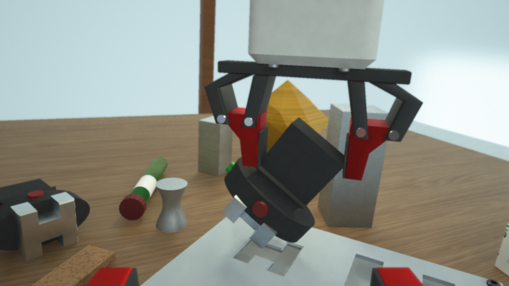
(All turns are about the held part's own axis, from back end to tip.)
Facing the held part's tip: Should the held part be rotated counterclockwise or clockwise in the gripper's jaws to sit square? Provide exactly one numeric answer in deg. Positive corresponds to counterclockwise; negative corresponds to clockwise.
-8

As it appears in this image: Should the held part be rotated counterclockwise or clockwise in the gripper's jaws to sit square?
Counterclockwise
